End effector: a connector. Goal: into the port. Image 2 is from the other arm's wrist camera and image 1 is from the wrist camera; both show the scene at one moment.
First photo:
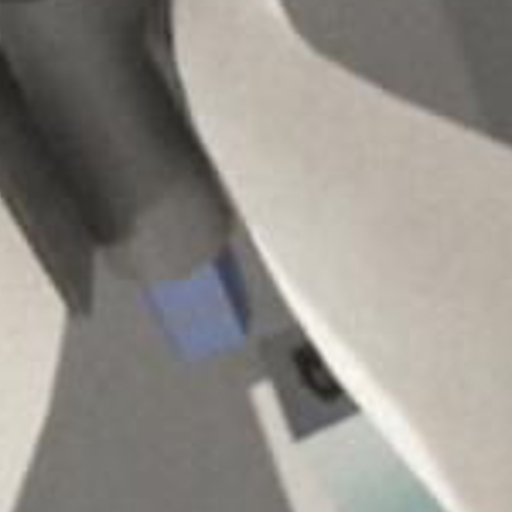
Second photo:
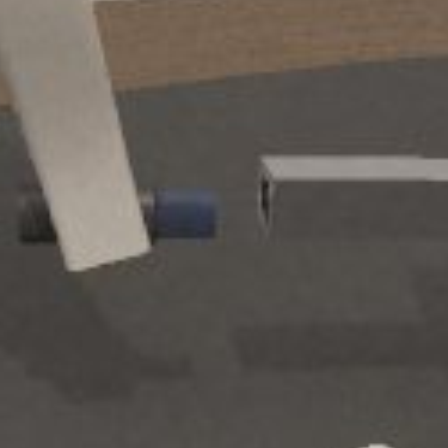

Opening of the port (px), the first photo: [342, 359]
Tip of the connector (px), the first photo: [208, 323]
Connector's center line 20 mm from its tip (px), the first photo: [137, 159]
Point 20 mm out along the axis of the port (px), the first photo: [269, 225]
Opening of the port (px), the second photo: [265, 197]
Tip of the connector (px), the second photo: [215, 213]
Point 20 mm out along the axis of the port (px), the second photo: [172, 198]
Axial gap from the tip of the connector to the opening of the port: 12.1 mm
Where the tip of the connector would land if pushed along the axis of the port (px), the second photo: [273, 213]
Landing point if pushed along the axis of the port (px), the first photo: [257, 397]

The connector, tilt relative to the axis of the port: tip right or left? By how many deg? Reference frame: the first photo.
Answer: 6° left

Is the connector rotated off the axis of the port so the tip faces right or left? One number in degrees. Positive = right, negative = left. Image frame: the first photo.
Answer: -6
